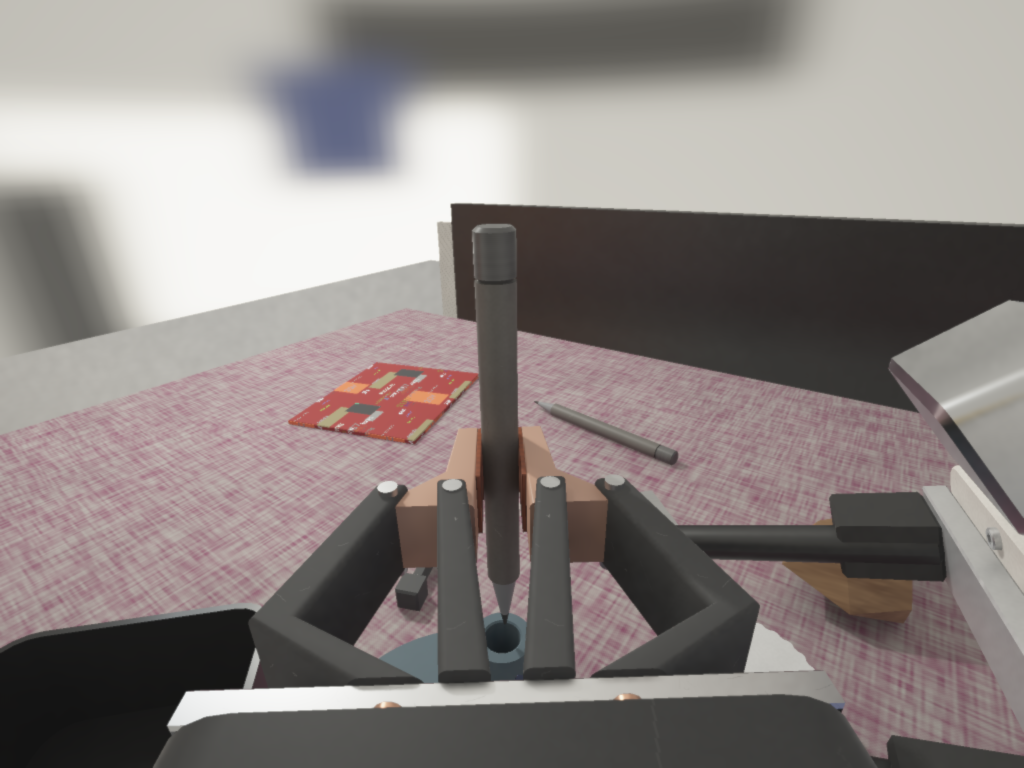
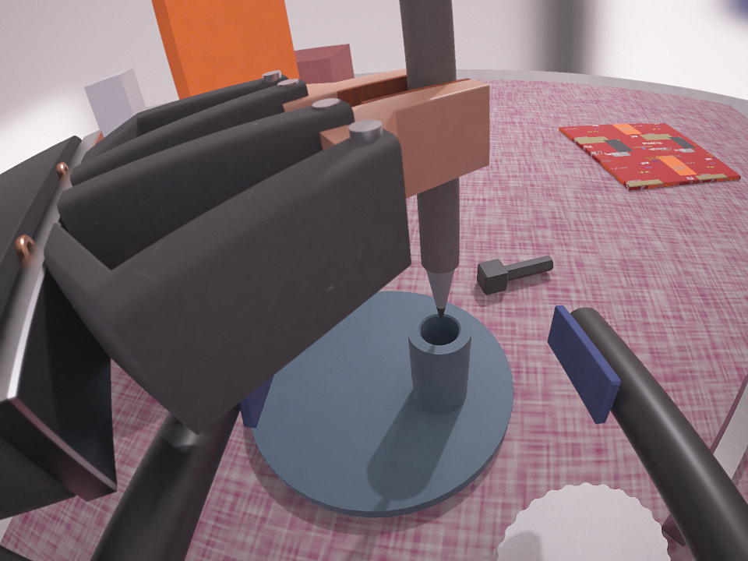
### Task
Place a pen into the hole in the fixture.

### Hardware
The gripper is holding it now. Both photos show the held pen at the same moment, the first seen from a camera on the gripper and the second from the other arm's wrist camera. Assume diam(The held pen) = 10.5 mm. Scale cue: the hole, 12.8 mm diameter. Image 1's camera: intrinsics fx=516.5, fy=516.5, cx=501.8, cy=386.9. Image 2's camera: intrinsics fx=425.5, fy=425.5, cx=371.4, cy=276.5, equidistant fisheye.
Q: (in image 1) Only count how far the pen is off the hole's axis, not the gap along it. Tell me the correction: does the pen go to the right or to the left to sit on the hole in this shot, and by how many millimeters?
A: To the left, 1.1 millimeters

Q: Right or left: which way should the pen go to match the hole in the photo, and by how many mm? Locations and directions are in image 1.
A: Left, 1.1 mm

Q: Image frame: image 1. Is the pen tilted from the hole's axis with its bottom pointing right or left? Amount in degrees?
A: 0.1 degrees left
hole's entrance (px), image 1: (502, 636)
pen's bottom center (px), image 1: (505, 623)
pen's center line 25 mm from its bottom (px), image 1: (503, 566)
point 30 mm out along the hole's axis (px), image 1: (500, 569)
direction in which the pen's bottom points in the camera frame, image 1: [0.02, 0.91, 0.41]
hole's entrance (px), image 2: (439, 329)
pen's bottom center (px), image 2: (441, 317)
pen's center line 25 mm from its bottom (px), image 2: (440, 254)
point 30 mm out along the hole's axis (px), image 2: (438, 255)
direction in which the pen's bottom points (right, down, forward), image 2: [0.12, 0.75, 0.65]
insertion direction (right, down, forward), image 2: [0.12, 0.75, 0.65]
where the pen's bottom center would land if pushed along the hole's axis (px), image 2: (441, 331)
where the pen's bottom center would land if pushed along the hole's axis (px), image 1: (505, 636)

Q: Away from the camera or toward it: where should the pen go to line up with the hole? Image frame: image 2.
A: Away from it
